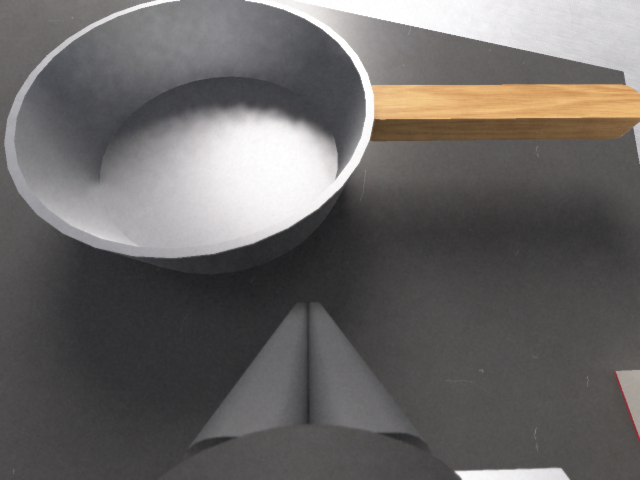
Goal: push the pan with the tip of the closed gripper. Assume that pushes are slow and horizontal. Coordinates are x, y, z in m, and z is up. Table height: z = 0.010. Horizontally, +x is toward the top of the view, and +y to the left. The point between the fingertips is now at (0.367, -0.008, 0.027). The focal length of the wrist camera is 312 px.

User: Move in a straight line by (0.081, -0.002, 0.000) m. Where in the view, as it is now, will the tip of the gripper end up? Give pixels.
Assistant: (314, 157)

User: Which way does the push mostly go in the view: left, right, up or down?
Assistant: up

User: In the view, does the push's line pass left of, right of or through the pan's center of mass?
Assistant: Right of it

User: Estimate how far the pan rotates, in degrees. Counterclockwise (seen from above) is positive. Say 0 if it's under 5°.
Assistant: 21

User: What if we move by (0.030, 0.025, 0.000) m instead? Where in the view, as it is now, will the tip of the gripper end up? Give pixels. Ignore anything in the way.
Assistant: (252, 249)
